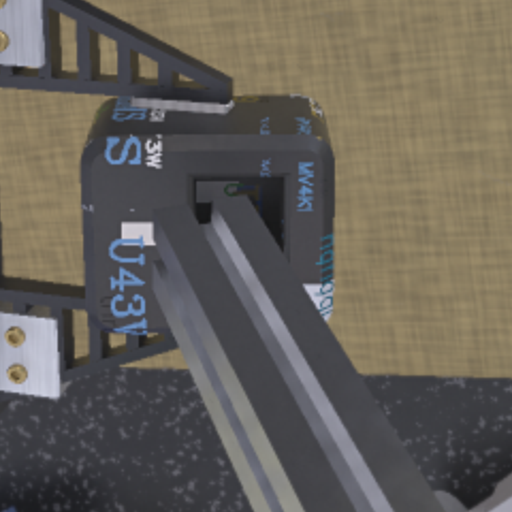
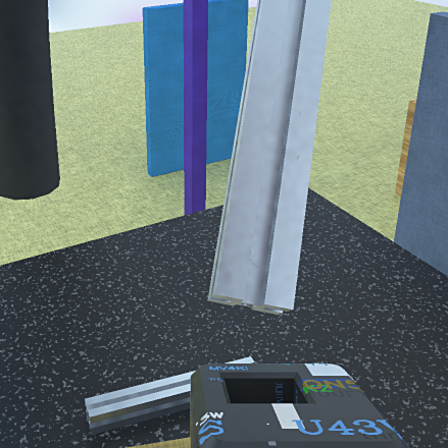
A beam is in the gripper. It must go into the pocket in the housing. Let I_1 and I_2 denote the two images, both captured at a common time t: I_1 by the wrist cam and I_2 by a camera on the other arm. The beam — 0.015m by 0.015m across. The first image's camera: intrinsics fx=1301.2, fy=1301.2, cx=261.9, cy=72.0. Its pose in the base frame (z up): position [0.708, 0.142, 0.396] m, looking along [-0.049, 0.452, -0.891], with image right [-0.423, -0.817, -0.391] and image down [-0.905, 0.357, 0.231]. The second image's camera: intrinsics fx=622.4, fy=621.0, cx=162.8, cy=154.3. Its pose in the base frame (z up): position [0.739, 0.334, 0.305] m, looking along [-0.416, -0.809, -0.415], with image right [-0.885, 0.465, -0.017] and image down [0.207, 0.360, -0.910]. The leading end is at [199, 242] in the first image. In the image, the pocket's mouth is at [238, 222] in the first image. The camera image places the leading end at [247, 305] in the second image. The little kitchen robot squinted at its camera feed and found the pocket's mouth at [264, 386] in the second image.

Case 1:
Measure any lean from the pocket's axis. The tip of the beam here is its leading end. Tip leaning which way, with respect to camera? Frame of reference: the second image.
Toward the camera.
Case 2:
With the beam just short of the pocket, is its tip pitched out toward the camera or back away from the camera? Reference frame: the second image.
Out toward the camera
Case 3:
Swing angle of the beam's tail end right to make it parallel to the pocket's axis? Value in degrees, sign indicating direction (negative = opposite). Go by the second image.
-8
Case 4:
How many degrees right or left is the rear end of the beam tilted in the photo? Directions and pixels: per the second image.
8° right.
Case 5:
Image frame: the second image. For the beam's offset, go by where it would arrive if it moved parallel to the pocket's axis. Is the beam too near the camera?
Yes
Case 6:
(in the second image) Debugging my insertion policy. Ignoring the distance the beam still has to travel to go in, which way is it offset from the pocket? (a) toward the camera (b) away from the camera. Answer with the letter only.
a
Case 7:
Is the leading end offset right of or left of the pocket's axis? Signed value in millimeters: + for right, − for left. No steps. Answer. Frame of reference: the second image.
-3.4
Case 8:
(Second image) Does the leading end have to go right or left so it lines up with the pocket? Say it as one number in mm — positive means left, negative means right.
-3.4
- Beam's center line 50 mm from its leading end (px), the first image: [316, 459]
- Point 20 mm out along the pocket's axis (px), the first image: [239, 270]
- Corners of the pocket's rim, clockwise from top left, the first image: [192, 179], [284, 179], [284, 264], [193, 265]
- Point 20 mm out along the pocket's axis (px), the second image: [264, 292]
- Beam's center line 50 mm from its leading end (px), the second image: [280, 82]
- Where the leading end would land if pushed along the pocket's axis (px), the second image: [247, 398]
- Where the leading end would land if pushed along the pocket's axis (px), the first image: [202, 198]
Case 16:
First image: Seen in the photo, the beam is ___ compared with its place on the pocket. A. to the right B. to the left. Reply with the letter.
B
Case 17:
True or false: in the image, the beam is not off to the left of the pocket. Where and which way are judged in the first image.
False
